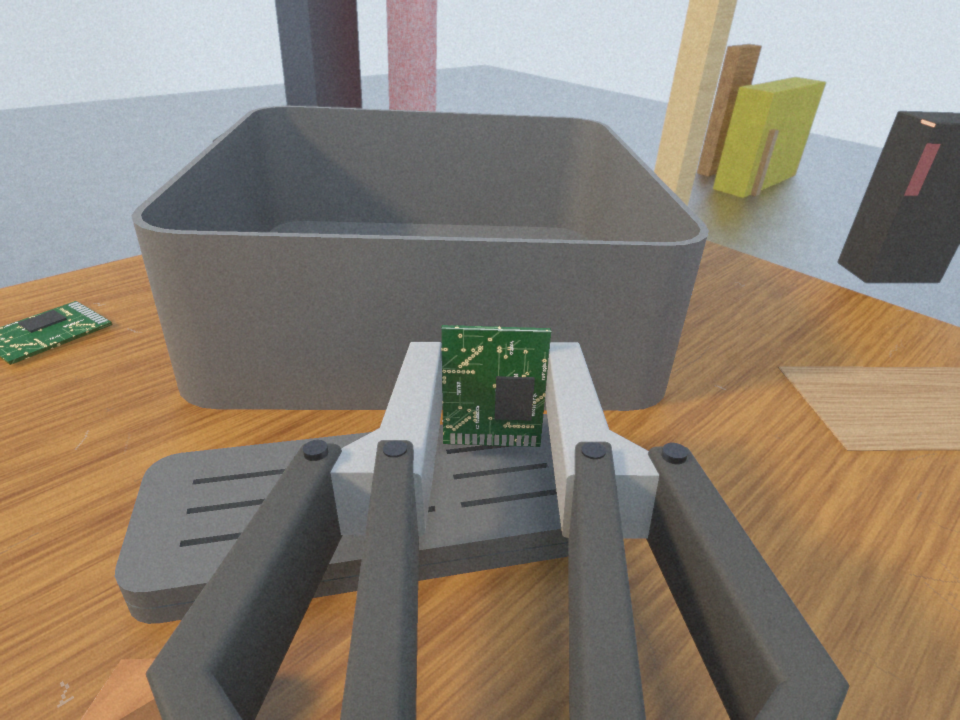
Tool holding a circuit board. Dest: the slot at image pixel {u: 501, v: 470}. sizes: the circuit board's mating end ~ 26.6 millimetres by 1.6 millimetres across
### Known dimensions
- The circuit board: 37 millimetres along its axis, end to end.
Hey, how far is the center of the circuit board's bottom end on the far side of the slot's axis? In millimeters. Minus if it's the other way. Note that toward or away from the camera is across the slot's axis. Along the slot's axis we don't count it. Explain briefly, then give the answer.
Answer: Leading end at [491, 444], slot at [501, 470]
Gap along the axis ≈ 6.5 mm
Pushed straight in, it lands at [490, 461]
Its miss has a component of 8.2 px away from the camera
Scale that way ≈ 2.49 px/mm
Offset = 8.2 / 2.49 = 3.3 mm
So: +3.3

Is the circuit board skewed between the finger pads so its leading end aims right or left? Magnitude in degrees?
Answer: 2° left

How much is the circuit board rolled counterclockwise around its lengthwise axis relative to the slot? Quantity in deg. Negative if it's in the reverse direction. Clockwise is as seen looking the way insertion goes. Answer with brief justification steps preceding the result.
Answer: Across its leading end, its midline runs from [443, 442] to [540, 445]
Matched to the slot, that would run from [443, 450] to [538, 437]
So it's rolled about 15° clockwise
So: -15

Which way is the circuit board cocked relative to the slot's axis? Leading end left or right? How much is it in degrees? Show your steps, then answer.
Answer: Leading end at [491, 444]
30 mm back along its center line: [495, 350]
If it were straight, that would be at [499, 352]
The difference has a component of 3.8 px left
At about 4.04 px/mm, that's 3.8 / 4.04 = 0.9 mm
Its top leans asin(0.9 / 30) = 2° that way, so its leading end points right
So: 2° right

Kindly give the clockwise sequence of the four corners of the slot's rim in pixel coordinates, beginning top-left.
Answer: [452, 474], [546, 462], [548, 467], [454, 479]

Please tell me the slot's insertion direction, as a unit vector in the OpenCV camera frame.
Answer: [-0.05, 0.83, 0.55]

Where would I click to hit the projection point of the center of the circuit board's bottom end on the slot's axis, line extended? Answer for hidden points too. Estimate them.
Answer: [503, 453]

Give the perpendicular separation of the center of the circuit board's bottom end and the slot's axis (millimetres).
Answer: 4.6
